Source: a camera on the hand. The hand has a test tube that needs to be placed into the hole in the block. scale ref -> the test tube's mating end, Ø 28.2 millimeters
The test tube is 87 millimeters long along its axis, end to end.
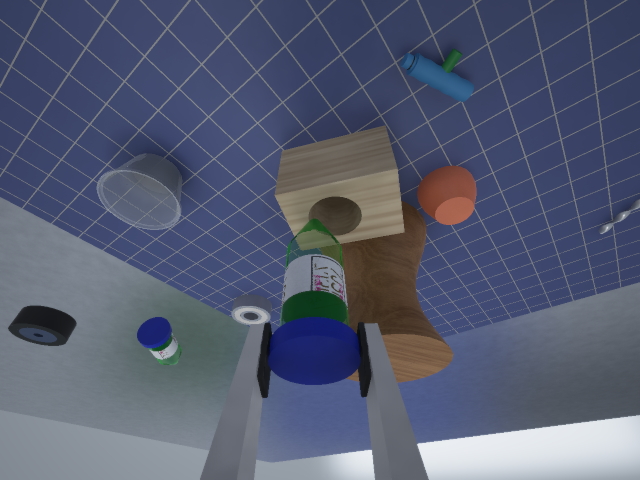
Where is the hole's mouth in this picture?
(335, 217)

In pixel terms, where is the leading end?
(314, 223)

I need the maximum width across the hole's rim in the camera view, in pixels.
53 px

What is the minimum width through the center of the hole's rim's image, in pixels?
39 px

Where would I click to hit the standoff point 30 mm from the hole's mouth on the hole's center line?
(336, 257)

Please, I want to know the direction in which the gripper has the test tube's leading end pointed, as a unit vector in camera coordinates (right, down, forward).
[-0.01, -0.63, 0.78]

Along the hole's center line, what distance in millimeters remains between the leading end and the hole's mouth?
1.9 mm

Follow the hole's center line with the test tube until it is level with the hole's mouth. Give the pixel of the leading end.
(314, 221)

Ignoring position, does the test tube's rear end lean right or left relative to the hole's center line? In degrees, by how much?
Right, 1°

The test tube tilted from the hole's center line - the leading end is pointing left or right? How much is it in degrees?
Left, 1°

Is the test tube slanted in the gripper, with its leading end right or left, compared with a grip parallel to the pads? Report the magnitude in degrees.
0°

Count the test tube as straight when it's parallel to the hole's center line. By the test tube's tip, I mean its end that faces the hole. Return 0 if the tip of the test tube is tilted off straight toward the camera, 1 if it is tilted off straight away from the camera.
1

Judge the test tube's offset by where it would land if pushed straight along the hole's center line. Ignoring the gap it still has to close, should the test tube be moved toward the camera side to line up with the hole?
Yes

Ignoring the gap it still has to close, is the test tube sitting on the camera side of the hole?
No
